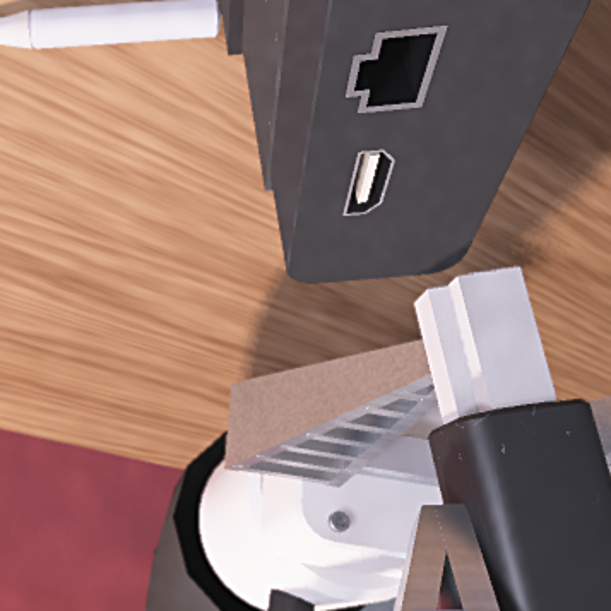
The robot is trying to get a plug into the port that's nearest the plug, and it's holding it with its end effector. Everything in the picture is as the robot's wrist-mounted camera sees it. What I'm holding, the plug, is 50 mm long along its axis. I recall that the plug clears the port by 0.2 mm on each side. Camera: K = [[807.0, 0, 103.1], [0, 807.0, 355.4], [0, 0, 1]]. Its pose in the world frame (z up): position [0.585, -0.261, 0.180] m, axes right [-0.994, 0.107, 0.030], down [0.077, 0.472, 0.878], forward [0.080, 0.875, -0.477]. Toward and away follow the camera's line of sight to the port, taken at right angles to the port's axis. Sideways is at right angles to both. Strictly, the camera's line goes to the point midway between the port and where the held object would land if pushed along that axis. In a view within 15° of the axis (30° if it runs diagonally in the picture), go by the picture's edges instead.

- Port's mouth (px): [399, 71]
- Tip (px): [469, 287]
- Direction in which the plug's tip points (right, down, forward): [-0.13, -0.96, 0.25]
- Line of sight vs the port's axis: 46°
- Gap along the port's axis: 35 mm
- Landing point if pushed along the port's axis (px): [405, 71]
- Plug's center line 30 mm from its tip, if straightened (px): [545, 549]
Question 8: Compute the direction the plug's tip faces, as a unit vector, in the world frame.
[0.08, -0.25, -0.96]
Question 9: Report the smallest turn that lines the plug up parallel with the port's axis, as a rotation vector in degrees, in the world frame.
[15, 4, 0]
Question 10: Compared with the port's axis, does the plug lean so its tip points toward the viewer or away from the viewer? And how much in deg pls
Toward, 15°
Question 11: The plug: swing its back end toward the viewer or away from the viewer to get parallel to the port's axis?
Toward
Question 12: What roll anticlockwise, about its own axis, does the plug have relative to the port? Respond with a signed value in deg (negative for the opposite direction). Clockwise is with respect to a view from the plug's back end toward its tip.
0
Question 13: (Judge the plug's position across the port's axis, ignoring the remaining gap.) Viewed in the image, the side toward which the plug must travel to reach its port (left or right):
Left
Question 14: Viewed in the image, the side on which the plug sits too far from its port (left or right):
Right
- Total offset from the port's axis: 1 mm
